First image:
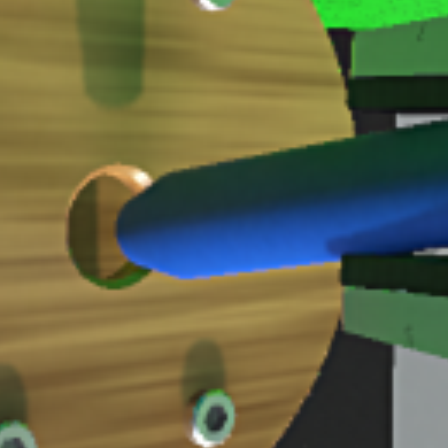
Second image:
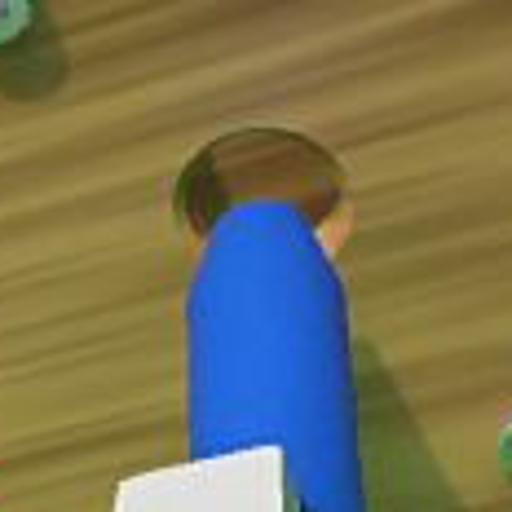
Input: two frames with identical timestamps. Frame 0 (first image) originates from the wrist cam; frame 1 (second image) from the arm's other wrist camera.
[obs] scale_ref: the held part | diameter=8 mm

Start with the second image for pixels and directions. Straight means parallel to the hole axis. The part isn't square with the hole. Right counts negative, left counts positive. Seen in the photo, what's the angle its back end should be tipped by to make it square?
3°
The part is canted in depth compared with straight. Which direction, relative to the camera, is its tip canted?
Toward the camera
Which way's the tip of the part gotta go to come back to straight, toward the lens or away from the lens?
Away
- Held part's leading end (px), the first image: (144, 230)
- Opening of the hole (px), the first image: (117, 227)
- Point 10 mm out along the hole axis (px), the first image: (203, 233)
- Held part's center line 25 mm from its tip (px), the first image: (385, 193)
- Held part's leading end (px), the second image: (262, 240)
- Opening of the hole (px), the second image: (263, 208)
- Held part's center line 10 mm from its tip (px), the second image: (270, 378)
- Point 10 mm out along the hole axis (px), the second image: (261, 319)
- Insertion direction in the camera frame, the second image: [0.00, -0.69, 0.72]
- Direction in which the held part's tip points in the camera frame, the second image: [-0.05, -0.79, 0.62]
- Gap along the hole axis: 3.2 mm
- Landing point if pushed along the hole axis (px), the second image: (262, 206)
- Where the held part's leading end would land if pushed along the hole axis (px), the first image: (117, 228)
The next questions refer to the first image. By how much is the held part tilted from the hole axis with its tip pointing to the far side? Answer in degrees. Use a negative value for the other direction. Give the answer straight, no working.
+1
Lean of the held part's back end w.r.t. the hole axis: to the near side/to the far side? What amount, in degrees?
Near side, 1°
